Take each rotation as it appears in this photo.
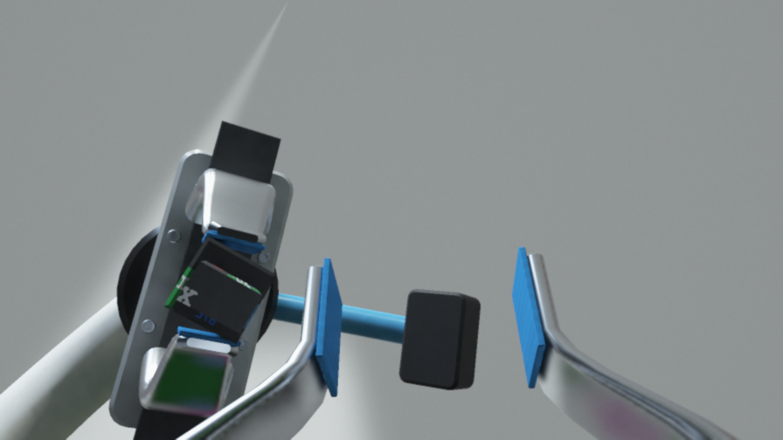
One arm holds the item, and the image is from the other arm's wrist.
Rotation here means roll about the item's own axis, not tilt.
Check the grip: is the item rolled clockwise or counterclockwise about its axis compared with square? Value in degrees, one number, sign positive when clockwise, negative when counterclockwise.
17
